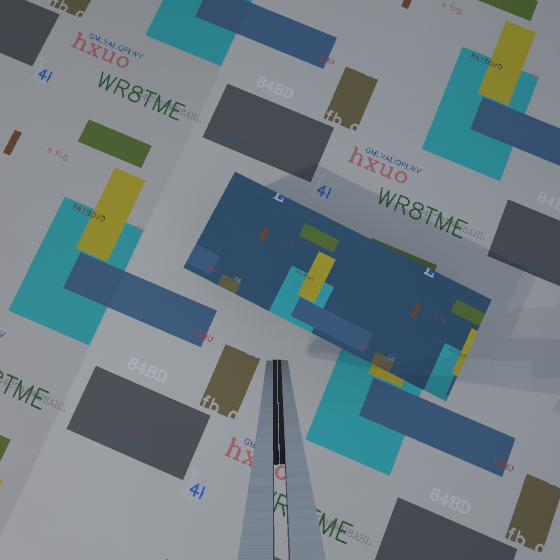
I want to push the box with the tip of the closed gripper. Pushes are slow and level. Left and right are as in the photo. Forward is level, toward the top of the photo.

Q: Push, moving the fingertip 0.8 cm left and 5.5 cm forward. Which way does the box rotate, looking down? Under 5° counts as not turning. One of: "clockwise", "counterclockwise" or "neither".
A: clockwise
